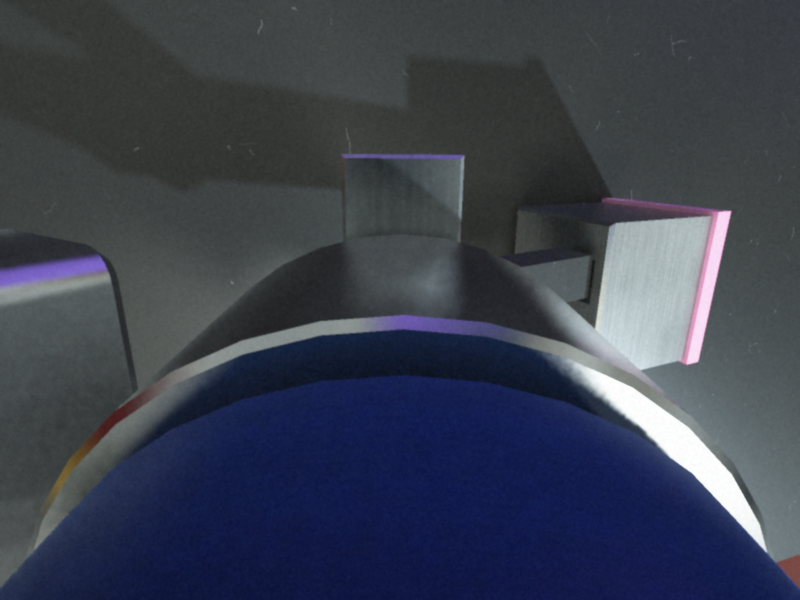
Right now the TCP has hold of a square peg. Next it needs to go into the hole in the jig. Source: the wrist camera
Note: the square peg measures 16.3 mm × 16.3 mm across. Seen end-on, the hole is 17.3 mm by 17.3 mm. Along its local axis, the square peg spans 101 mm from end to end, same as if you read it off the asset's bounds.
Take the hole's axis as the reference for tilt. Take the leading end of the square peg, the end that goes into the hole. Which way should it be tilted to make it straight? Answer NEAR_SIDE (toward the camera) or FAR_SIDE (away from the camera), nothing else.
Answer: NEAR_SIDE

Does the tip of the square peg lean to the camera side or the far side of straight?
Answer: It leans to the far side, by 6°.

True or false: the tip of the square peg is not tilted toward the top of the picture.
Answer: False

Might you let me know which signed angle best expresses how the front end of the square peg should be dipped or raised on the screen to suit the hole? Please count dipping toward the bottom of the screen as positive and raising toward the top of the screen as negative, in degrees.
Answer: +3°

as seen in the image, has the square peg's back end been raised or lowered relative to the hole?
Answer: it's been lowered.

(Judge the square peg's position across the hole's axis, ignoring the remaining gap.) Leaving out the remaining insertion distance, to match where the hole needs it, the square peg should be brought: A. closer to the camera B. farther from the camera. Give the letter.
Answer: B

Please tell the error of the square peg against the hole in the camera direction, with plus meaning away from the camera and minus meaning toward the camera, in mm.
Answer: -2 mm

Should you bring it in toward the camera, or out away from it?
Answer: Out away from it

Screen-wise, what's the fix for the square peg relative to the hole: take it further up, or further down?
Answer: Take it further down on the screen.

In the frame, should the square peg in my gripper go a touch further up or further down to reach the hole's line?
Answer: down
